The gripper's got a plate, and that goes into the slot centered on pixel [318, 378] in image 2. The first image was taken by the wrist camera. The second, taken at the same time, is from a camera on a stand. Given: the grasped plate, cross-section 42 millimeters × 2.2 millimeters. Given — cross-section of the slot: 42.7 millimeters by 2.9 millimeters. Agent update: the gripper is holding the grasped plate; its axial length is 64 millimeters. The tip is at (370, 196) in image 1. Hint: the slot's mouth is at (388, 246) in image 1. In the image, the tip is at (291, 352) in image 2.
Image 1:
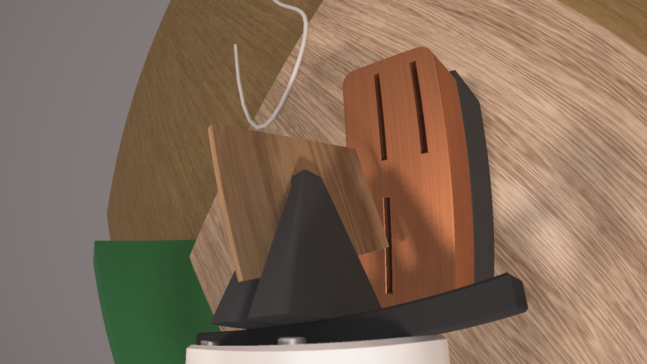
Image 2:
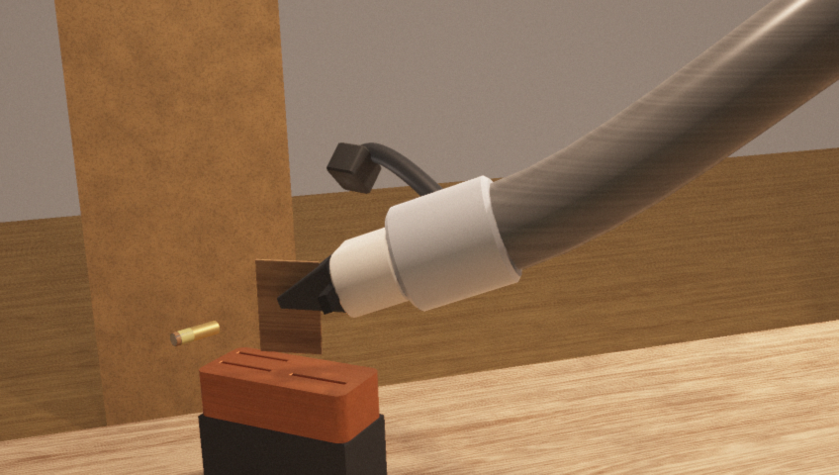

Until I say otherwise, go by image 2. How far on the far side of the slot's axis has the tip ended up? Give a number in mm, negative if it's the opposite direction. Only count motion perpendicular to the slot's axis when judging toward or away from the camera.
13
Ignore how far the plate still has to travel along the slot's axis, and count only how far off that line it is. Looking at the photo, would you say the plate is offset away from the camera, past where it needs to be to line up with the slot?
Yes
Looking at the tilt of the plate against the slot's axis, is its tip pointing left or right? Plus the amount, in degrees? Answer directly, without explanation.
Left, 1.2 degrees
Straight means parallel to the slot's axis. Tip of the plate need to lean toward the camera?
Yes
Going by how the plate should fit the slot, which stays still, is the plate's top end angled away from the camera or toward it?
The top end is angled 2.4 degrees toward the camera.
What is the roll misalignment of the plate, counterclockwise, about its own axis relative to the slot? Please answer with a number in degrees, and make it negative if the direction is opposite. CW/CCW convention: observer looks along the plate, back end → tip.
18.1
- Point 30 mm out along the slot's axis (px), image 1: (346, 253)
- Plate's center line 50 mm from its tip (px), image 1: (267, 197)
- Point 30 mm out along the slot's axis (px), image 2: (315, 335)
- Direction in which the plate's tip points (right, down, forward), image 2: [0.01, 0.96, 0.28]
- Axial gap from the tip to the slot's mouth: 15 mm
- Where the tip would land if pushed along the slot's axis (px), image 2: (292, 373)
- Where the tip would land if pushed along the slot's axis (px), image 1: (388, 198)
